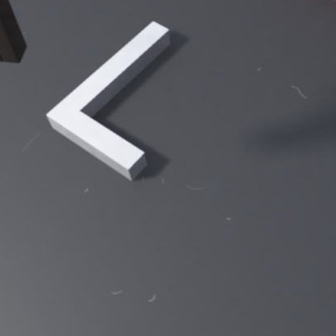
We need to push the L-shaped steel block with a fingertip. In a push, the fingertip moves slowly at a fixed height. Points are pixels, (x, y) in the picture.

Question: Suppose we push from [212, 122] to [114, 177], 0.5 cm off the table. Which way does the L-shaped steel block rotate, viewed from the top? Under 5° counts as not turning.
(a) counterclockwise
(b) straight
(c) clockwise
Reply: c
